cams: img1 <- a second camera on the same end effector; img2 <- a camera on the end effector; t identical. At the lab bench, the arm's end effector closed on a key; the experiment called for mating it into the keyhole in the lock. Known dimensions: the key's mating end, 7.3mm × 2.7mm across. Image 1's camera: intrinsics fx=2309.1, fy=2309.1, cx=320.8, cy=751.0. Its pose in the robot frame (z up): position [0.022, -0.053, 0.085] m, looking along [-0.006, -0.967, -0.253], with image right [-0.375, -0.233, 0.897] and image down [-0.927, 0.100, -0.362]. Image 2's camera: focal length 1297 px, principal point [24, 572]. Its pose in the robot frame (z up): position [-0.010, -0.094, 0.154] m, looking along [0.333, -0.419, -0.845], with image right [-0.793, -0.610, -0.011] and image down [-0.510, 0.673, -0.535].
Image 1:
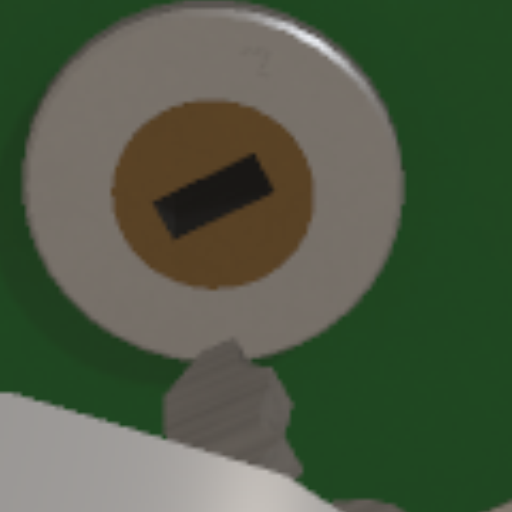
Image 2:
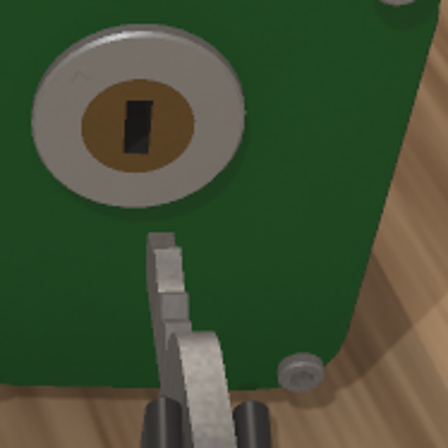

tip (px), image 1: [228, 361]
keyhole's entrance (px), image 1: [213, 196]
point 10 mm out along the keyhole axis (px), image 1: [212, 266]
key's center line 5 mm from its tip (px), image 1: [231, 409]
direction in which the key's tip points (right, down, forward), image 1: [-0.06, -0.68, 0.73]
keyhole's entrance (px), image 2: [137, 127]
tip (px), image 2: [159, 240]
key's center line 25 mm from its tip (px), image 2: [185, 418]
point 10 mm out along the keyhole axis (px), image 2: [138, 186]
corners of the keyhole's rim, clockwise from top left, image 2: [126, 100], [153, 100], [148, 154], [122, 153]
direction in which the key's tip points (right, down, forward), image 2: [-0.05, -0.84, 0.53]
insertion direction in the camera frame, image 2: [0.04, -0.84, 0.53]
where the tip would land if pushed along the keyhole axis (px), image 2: [156, 127]
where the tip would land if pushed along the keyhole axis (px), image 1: [229, 224]

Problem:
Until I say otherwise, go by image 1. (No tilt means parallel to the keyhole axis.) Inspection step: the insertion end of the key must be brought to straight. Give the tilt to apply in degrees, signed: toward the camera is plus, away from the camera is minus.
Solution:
-4°

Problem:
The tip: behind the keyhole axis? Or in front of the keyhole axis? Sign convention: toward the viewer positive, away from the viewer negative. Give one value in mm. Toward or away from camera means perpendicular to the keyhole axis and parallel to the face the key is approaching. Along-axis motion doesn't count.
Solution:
-2

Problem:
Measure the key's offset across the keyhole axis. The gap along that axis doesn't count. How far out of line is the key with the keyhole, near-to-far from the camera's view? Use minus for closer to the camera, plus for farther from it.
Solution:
+2 mm

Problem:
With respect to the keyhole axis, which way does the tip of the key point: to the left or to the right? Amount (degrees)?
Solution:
left, 2°

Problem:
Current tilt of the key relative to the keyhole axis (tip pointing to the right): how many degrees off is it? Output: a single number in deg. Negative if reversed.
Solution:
-2

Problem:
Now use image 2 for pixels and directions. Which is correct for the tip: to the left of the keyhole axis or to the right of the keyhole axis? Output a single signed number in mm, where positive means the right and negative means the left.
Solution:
2
